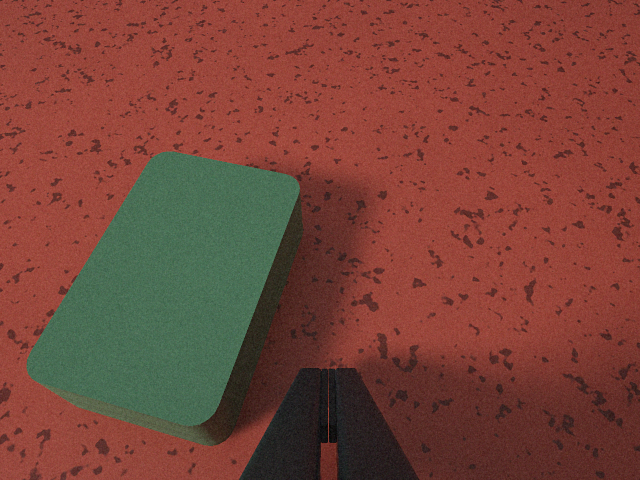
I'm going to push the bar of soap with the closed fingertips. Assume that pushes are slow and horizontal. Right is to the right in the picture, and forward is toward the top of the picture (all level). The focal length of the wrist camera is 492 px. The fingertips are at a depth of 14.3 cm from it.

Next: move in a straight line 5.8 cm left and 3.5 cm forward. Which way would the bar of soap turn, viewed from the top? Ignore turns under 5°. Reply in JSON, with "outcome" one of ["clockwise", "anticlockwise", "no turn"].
{"outcome": "clockwise"}

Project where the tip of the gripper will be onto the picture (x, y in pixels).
(151, 272)

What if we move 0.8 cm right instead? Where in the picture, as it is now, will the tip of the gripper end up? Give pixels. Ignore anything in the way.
(354, 376)
